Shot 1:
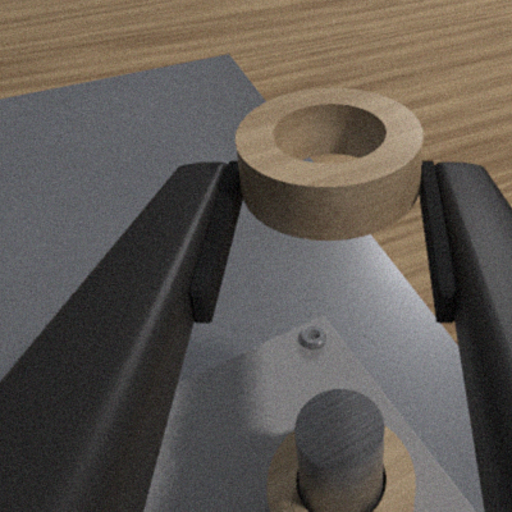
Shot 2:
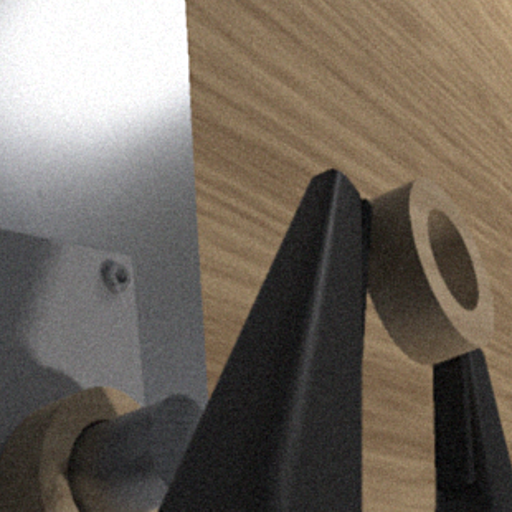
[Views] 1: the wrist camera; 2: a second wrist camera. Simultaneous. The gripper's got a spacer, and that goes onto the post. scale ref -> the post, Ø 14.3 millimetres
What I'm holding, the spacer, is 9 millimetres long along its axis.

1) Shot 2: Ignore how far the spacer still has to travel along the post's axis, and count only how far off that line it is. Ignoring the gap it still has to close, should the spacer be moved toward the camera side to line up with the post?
Yes

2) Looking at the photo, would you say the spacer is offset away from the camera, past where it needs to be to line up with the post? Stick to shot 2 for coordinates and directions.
Yes

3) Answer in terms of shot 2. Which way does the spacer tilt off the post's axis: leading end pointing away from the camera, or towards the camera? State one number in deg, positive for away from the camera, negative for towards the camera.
0
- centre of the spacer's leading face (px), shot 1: (331, 183)
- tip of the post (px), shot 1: (339, 427)
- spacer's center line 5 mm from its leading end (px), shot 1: (330, 155)
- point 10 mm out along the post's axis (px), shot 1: (338, 387)
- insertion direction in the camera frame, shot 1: [0.00, 0.82, 0.57]
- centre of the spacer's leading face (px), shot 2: (401, 279)
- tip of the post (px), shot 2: (184, 444)
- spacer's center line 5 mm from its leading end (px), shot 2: (430, 267)
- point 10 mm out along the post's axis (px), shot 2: (238, 423)
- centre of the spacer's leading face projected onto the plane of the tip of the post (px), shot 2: (204, 358)
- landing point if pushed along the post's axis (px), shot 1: (336, 352)
